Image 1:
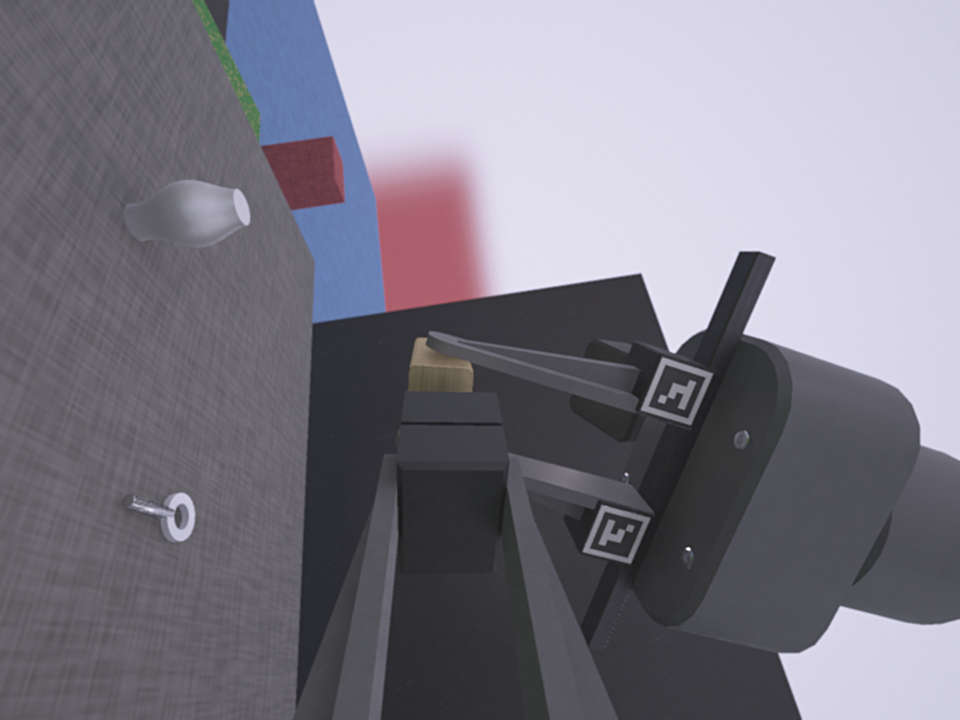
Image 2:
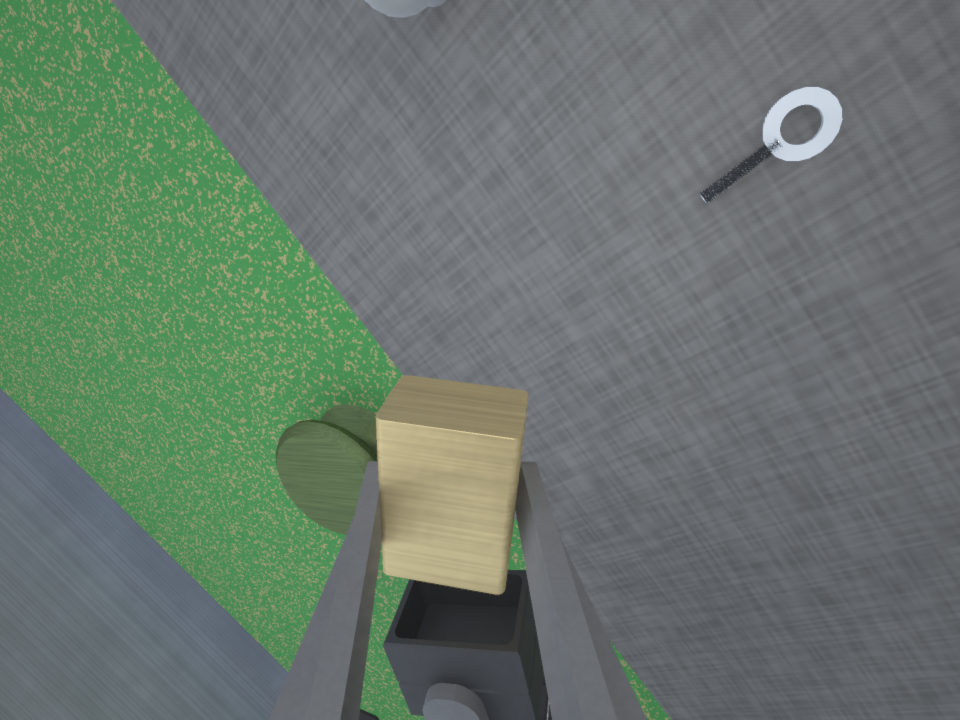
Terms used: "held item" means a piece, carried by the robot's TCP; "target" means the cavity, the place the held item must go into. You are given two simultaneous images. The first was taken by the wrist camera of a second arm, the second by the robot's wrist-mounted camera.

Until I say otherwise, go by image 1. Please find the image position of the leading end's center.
(438, 413)

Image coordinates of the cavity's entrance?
(449, 443)

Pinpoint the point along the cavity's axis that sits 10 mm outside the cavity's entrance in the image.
(448, 418)

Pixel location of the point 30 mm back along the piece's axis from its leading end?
(437, 380)

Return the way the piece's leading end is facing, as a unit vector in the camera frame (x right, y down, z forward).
[0.09, 0.23, -0.97]

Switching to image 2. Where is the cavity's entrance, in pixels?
(460, 604)

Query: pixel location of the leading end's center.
(450, 553)

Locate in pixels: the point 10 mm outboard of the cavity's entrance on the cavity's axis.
(449, 569)

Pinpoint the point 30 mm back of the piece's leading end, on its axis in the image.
(455, 429)

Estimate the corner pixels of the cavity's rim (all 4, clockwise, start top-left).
(417, 571), (523, 574), (512, 645), (392, 637)

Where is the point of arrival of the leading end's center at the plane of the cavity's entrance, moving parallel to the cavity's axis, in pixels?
(462, 595)

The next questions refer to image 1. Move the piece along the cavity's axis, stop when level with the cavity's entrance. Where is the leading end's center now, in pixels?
(438, 443)

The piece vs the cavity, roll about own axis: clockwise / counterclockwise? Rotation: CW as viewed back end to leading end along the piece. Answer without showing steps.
counterclockwise

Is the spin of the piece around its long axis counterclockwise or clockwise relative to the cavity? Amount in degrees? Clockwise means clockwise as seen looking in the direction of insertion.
counterclockwise, 3°

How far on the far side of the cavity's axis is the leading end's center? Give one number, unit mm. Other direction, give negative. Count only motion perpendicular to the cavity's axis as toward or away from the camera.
0

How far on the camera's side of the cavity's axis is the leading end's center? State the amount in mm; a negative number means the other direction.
0

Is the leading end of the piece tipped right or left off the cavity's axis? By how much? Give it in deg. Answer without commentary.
right, 1°

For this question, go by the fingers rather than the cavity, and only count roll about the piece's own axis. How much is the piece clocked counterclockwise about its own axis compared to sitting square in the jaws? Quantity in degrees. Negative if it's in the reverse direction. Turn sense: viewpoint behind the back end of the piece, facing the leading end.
-13

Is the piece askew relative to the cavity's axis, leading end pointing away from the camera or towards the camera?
towards

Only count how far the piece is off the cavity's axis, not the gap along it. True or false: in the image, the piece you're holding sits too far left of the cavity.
True

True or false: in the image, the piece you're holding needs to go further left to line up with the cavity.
False
